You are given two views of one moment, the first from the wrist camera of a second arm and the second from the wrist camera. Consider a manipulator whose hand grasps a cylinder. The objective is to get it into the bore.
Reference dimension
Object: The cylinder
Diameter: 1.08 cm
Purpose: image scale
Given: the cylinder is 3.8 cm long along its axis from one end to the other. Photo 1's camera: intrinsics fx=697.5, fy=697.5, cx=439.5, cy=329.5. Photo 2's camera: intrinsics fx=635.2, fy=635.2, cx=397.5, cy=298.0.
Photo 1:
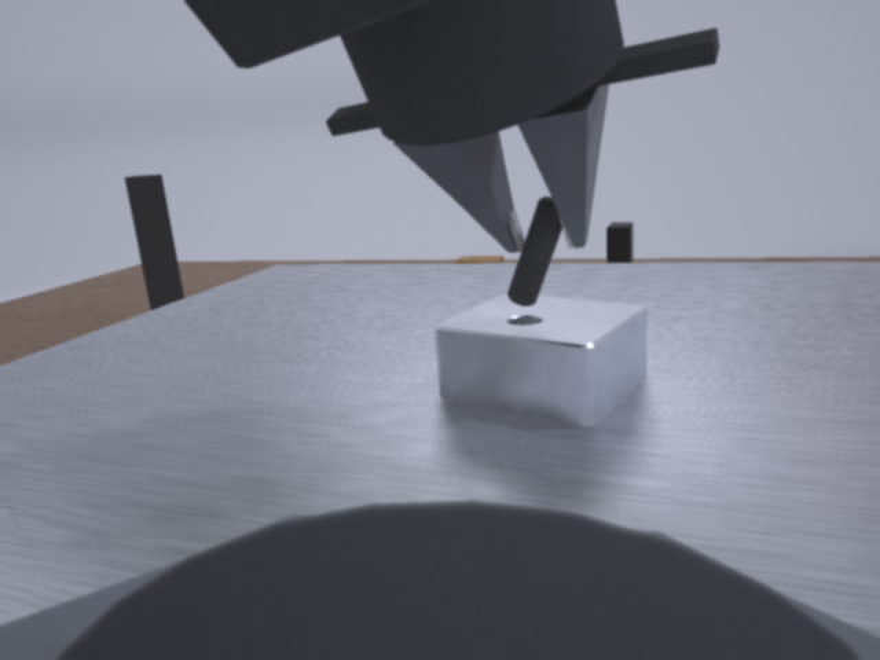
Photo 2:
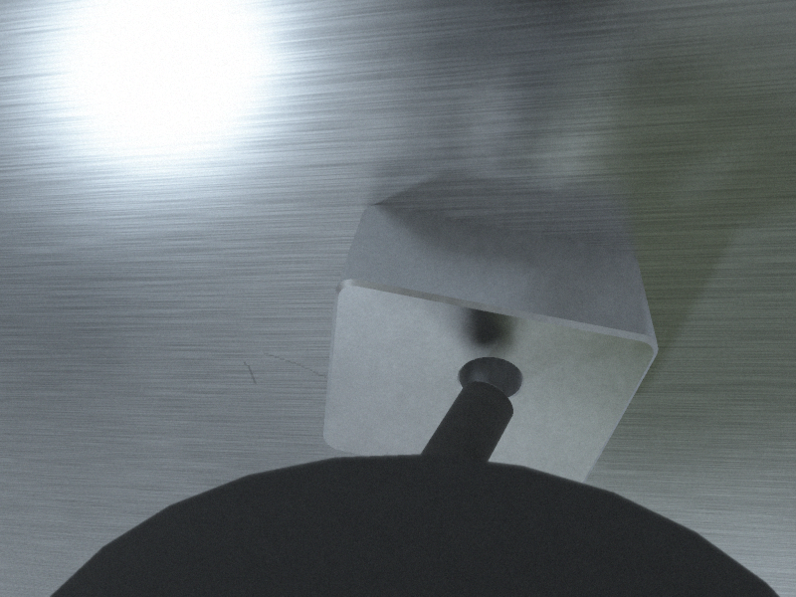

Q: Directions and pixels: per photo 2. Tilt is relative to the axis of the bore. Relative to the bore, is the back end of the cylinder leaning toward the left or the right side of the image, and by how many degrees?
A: Toward the left side, 21.3 degrees

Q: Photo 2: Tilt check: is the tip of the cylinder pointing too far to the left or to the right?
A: right

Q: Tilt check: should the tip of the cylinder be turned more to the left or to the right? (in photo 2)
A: left

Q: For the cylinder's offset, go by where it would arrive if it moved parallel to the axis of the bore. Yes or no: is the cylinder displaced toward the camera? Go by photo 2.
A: Yes

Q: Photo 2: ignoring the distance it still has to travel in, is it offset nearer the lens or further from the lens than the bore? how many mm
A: nearer the lens, 3.5 mm
